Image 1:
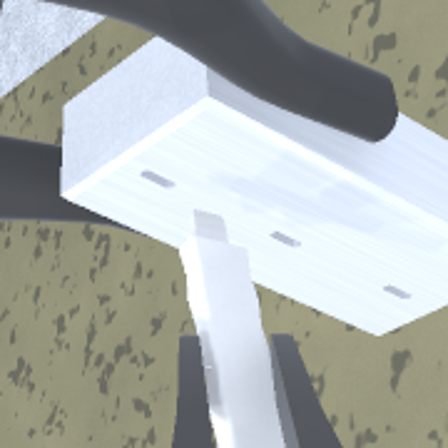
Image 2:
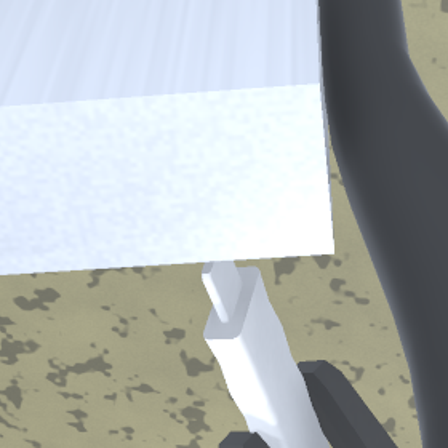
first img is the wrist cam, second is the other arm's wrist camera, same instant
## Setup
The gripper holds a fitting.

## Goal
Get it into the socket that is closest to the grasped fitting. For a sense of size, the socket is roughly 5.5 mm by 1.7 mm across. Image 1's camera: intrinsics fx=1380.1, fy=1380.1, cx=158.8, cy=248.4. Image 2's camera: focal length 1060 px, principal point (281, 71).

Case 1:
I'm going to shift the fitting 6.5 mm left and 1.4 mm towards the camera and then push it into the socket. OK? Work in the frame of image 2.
Not yet. Swing the fitting's rear end 11° left, pivoting on its tip. Roll it 12° clockwise, as seen from its rear end. Then make that move, and slide it straight in.
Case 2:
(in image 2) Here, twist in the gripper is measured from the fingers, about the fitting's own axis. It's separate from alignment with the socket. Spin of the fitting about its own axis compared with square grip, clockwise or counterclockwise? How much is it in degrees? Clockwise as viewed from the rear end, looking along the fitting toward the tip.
28° clockwise
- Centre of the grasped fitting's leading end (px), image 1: (206, 214)
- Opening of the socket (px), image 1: (158, 179)
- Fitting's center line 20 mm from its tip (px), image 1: (232, 344)
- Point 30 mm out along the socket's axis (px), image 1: (158, 388)
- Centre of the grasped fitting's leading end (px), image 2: (211, 255)
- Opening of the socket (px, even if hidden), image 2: (124, 219)
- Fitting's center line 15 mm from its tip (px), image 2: (261, 369)
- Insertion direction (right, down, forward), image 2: [-0.09, -0.84, -0.54]
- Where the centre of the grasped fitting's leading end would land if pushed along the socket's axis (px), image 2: (200, 191)
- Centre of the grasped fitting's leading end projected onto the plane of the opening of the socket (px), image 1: (205, 167)
